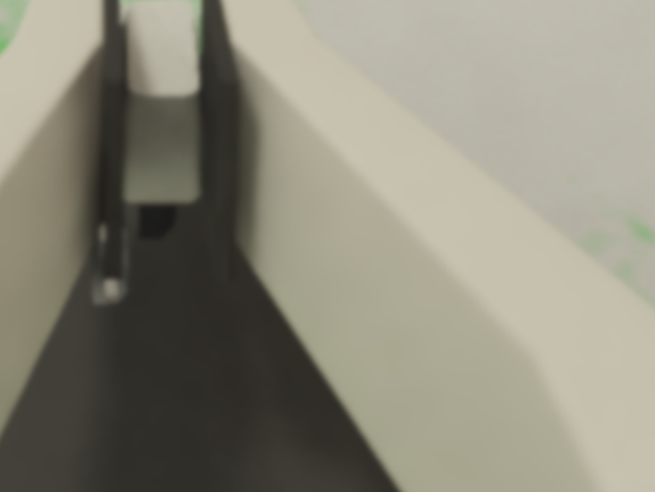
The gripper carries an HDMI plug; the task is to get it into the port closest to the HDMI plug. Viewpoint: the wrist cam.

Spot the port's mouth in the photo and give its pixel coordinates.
(109, 254)
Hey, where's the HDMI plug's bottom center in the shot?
(155, 193)
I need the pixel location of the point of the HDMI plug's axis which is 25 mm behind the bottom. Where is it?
(161, 52)
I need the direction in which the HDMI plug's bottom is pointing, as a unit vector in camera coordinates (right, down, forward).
[0.00, 0.74, 0.68]
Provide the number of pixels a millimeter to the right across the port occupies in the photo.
8.1
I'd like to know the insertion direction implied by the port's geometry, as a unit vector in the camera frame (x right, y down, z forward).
[0.00, 0.74, 0.68]
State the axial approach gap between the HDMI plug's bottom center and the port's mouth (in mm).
7.9 mm
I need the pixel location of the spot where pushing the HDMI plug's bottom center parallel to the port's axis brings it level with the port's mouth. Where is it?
(153, 232)
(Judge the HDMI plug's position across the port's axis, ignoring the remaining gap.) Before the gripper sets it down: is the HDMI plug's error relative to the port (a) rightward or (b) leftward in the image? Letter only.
a
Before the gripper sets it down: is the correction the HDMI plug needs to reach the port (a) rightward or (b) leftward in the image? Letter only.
b
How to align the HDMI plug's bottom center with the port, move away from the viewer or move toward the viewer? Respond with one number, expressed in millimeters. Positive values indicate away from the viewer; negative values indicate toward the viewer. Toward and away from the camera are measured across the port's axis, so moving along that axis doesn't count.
-3.5
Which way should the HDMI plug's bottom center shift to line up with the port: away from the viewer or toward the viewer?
toward
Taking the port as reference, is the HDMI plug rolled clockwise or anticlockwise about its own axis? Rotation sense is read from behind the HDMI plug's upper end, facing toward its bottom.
clockwise
